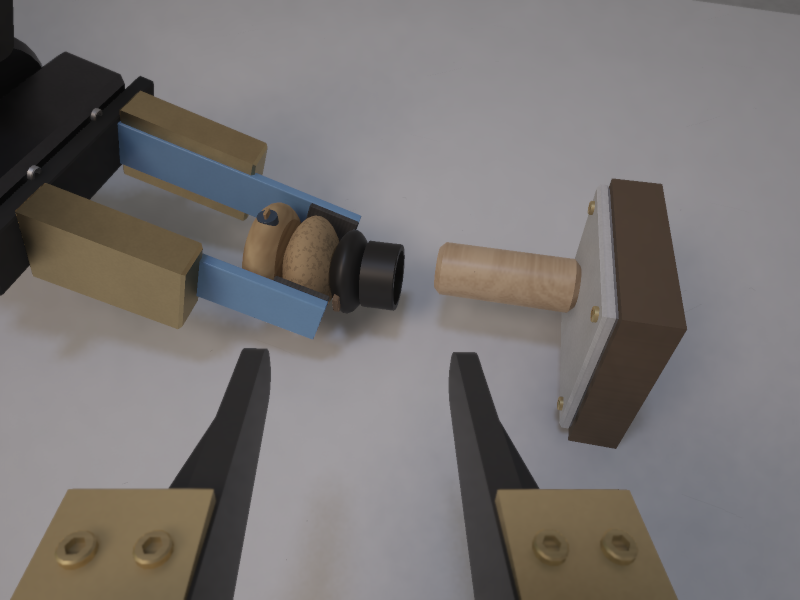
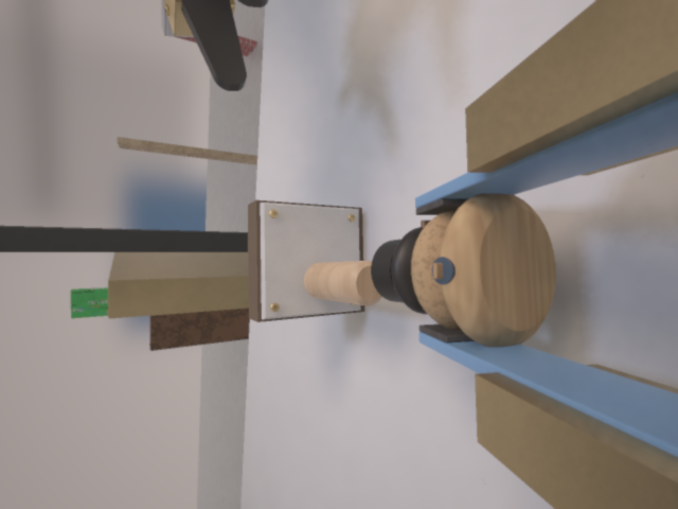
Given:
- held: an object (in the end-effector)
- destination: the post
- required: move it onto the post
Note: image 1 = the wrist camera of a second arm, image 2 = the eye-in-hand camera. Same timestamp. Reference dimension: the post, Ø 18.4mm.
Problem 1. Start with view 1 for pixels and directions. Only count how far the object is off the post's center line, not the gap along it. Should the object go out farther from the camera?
Yes

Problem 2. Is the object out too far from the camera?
No

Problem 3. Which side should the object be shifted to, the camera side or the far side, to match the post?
The far side, 2 mm.

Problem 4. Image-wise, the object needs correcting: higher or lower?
Higher

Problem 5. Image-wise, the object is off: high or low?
Low

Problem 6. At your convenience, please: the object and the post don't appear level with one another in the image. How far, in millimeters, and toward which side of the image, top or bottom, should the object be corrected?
Toward the top, 5 mm
